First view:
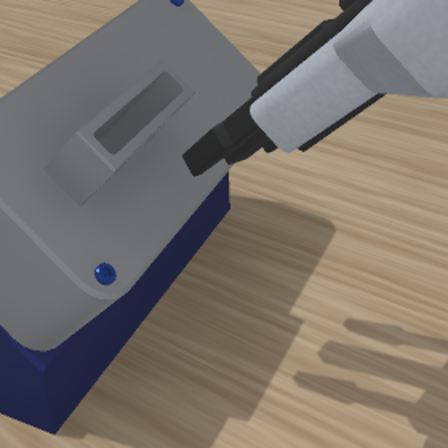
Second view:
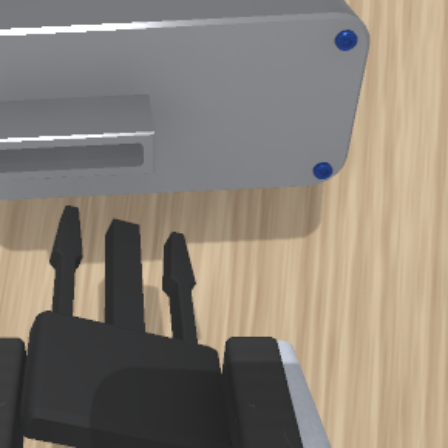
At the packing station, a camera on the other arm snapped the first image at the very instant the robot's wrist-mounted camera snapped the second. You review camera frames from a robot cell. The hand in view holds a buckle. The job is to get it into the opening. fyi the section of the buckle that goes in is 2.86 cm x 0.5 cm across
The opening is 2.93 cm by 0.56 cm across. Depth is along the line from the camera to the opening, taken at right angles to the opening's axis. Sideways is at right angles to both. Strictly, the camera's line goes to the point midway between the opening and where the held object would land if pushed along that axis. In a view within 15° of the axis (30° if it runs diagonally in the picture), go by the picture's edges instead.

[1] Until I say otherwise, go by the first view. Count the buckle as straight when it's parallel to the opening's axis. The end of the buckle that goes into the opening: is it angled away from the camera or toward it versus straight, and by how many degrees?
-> Away from the camera, 2.0°
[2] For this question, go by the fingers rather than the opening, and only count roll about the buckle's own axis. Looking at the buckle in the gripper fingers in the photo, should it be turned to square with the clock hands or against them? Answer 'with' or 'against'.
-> against
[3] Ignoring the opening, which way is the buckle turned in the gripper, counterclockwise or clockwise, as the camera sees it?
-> It's turned clockwise in the gripper.
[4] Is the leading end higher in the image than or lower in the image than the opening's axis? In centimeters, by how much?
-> lower, 1.82 cm
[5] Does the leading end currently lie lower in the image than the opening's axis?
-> yes
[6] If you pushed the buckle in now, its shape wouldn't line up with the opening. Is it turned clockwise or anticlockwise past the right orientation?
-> It's turned clockwise past it.
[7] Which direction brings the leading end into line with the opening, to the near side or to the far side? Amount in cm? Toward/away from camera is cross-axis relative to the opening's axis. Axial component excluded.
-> near side, 1.06 cm
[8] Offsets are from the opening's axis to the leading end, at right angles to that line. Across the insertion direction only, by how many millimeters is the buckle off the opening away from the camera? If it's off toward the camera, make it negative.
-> +10.6 mm
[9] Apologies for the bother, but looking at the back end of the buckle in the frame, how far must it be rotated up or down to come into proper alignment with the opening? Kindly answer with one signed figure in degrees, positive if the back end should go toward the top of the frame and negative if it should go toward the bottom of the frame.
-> +2.1°
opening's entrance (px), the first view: (141, 110)
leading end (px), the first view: (229, 152)
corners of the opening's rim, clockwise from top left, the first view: (91, 134), (165, 69), (184, 89), (113, 156)
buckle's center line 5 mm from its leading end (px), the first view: (245, 140)
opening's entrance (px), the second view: (67, 158)
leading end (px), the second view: (122, 227)
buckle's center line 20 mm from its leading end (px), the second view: (124, 311)
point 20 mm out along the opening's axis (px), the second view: (64, 234)
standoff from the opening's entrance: 0.05 cm
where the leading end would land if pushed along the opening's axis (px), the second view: (122, 226)
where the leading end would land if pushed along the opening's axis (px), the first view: (228, 154)
